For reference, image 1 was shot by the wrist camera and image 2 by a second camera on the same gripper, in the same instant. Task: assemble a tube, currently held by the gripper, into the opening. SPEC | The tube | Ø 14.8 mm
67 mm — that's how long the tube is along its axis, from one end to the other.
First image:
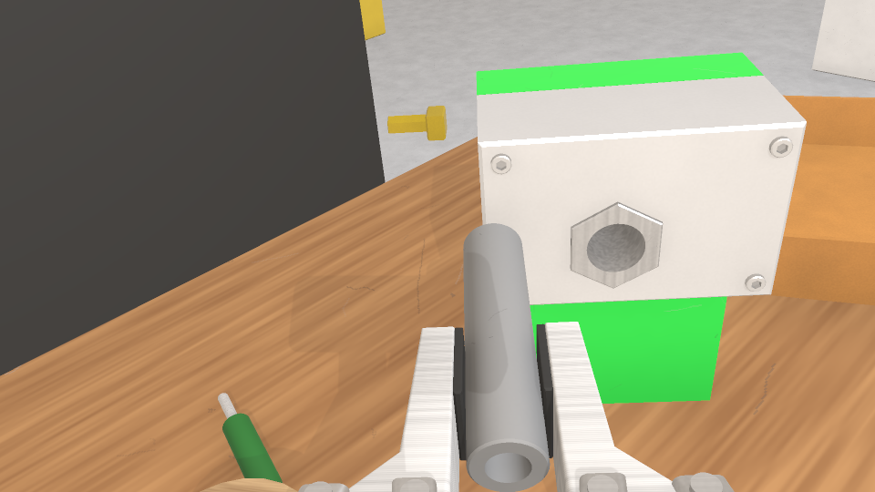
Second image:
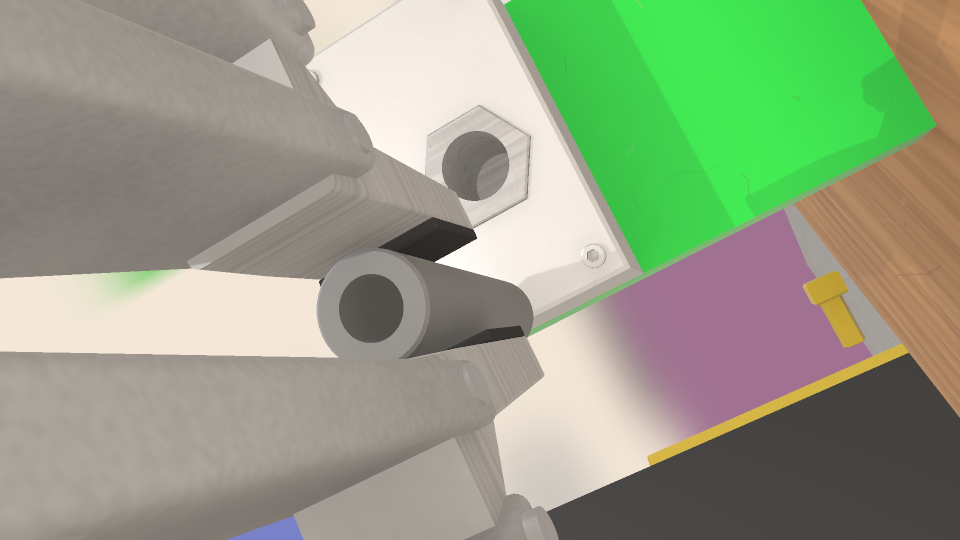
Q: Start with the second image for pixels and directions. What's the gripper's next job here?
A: Tilt the tube's tail end 2° down in the image, pivoting on its leading end. Shift the tube 28.9 mm up in the image and 16.1 mm away from the camera. Then push it straight in.
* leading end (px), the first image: (492, 247)
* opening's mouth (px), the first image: (616, 248)
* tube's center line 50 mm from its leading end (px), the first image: (503, 397)
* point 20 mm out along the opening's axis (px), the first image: (629, 294)
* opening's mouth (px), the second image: (475, 165)
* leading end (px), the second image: (497, 317)
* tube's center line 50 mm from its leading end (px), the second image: (415, 311)
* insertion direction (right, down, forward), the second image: [0.29, 0.03, 0.96]
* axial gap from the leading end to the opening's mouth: 8.9 mm
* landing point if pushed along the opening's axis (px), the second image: (508, 316)
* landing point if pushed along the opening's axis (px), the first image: (491, 229)
